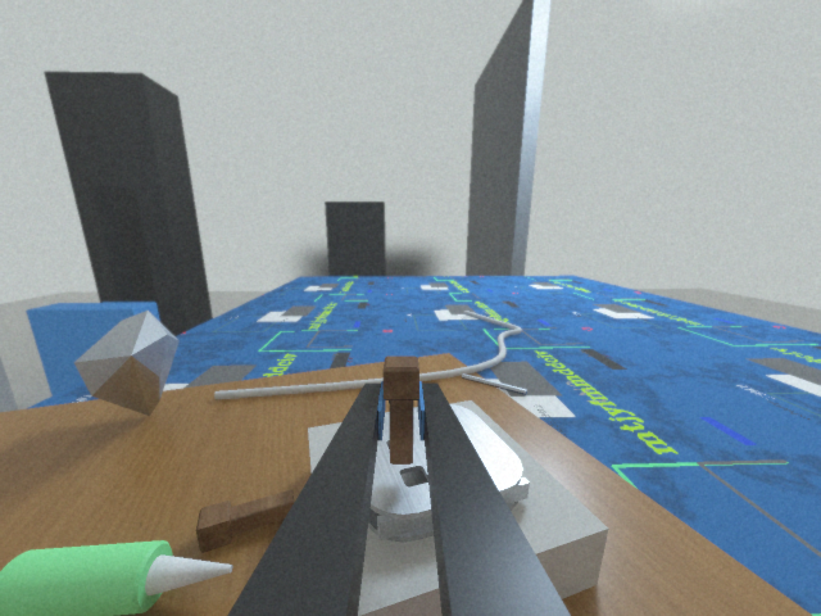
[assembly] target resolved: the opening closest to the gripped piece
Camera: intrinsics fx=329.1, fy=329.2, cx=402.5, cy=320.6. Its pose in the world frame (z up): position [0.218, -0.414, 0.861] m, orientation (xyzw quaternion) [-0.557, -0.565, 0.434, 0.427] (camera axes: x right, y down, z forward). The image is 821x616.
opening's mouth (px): (414, 475)
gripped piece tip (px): (401, 456)
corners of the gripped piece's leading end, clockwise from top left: (390, 449), (412, 449), (413, 464), (389, 464)
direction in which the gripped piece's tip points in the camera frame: [0.00, 0.97, 0.26]
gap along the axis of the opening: 8.7 mm
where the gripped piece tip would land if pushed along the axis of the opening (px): (401, 476)
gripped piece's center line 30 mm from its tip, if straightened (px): (401, 383)
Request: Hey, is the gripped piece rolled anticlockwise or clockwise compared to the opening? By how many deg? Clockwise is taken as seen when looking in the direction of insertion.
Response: clockwise, 18°
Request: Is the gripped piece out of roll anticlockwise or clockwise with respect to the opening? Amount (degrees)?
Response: clockwise, 18°
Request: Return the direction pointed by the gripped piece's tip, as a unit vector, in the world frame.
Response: [0.00, 0.00, -1.00]
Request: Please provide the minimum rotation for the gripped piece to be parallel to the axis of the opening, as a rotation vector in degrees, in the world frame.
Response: [0, 0, 0]
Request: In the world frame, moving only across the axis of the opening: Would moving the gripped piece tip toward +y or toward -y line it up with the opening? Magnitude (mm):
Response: +y, 4.9 mm
